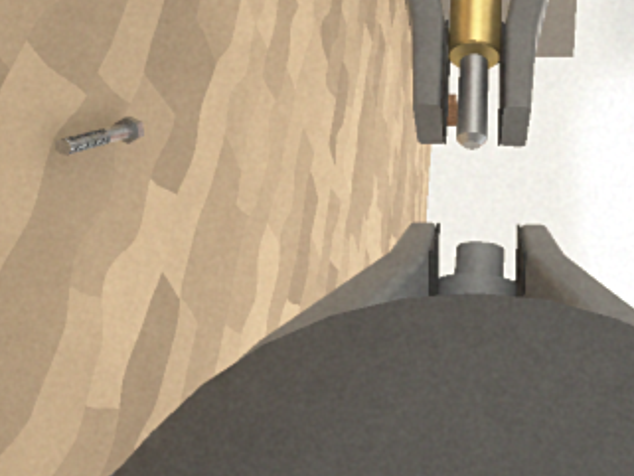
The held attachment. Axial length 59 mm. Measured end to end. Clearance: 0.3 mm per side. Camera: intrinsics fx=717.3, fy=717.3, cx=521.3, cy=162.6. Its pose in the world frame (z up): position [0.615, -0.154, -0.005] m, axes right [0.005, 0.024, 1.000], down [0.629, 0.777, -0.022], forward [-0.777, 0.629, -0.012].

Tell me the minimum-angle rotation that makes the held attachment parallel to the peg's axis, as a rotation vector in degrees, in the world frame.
[1, -3, -5]

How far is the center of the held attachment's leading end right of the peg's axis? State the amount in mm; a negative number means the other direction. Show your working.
Leading end at (480, 247), peg at (471, 145)
Gap along the axis ≈ 27.2 mm
Pushed straight on, it lands at (483, 154)
Its miss has a component of 11.8 px right
Scale that way ≈ 3.67 px/mm
Offset = 11.8 / 3.67 = 3.2 mm
So: 3.2

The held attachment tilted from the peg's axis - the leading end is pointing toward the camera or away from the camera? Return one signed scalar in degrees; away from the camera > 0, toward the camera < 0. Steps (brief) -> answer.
Leading end at (480, 247)
10 mm back along its center line: (477, 285)
If it were straight, that would be at (480, 284)
The difference has a component of 1.0 px away from the camera
At about 1.16 px/mm, that's 1.0 / 1.16 = 0.9 mm
Its back end leans asin(0.9 / 10) = 5° that way, so its leading end points toward the camera
So: -5

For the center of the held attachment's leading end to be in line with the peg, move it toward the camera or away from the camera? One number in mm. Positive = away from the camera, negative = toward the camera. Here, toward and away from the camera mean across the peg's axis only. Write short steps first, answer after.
Leading end at (480, 247), peg at (471, 145)
Gap along the axis ≈ 27.2 mm
Pushed straight on, it lands at (483, 154)
Its miss has a component of 8.2 px away from the camera
Scale that way ≈ 1.69 px/mm
Offset = 8.2 / 1.69 = 4.9 mm
So: -4.9
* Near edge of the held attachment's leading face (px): (481, 241)
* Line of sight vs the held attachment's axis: 75°
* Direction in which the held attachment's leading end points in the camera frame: [0.05, -0.93, 0.37]
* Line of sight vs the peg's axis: 62°
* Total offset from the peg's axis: 5.8 mm
